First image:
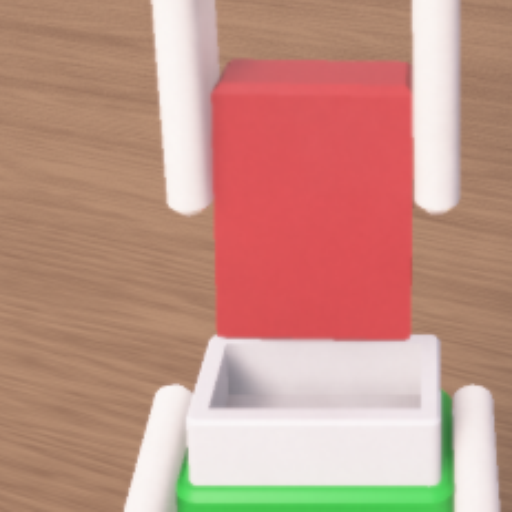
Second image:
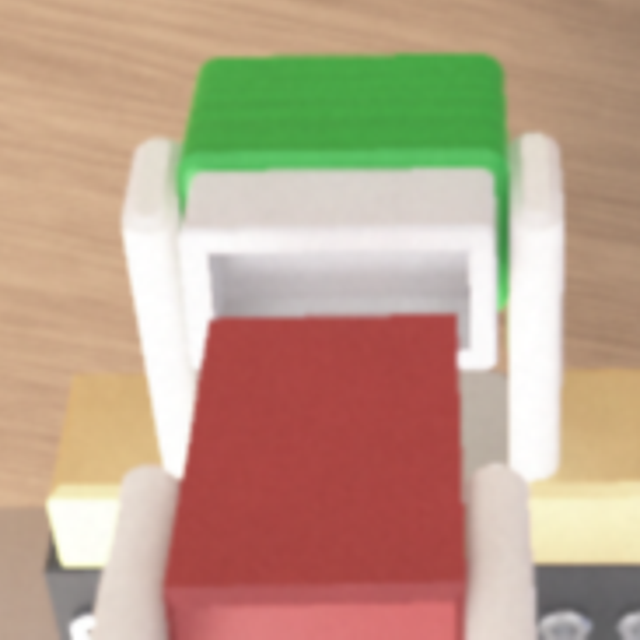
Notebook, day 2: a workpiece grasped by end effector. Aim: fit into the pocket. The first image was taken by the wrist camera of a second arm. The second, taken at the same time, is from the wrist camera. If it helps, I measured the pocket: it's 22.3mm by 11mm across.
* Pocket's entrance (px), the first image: (319, 374)
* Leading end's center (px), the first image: (317, 321)
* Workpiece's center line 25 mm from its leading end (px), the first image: (316, 103)
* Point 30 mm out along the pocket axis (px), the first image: (312, 122)
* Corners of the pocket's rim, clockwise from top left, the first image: (226, 343), (421, 343), (420, 408), (208, 408)
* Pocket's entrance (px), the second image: (340, 302)
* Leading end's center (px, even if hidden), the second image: (335, 353)
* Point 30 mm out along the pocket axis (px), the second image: (316, 605)
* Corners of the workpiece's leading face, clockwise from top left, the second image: (219, 319), (447, 314), (449, 386), (225, 391)
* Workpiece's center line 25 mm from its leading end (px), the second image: (319, 604)
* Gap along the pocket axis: 6.4 mm
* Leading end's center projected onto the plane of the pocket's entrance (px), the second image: (339, 298)
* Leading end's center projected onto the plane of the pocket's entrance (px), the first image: (319, 372)
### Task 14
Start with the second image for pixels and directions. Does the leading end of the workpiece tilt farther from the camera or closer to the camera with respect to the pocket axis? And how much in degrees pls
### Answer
Farther, 3.0°
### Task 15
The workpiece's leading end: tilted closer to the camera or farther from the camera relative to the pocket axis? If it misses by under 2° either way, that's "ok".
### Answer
Farther
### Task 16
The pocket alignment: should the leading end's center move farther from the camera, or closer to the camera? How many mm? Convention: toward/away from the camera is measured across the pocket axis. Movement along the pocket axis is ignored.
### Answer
Farther, 0.4 mm
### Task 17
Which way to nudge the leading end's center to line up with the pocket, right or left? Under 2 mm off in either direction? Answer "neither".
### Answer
neither
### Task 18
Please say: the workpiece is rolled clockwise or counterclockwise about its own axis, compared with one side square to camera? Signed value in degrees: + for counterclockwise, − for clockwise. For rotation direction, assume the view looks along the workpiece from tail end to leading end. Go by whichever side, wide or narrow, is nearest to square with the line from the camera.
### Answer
5.5
